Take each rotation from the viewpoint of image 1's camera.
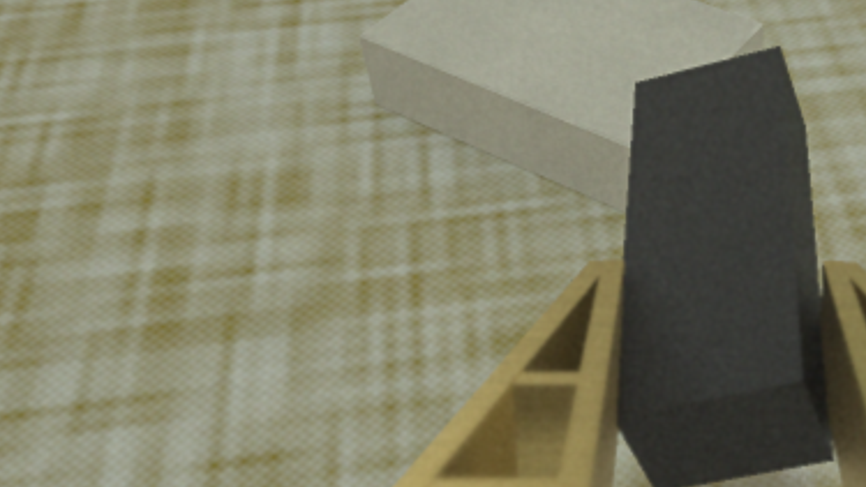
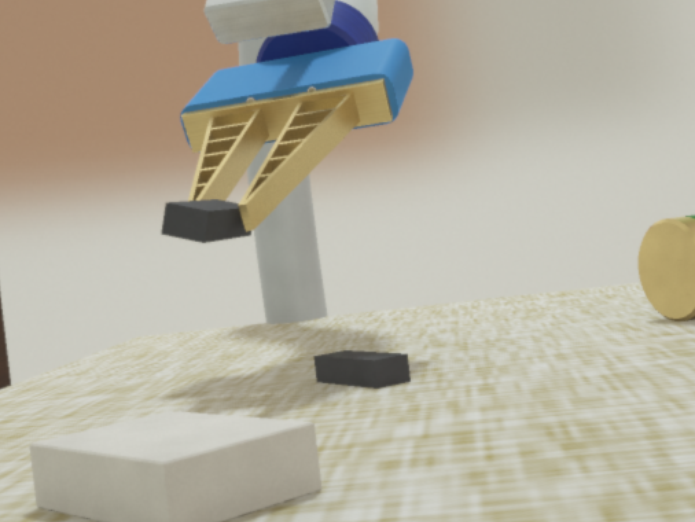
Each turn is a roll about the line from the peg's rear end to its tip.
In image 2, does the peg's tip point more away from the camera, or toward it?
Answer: toward

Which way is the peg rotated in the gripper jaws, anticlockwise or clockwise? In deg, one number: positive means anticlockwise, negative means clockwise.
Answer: +18
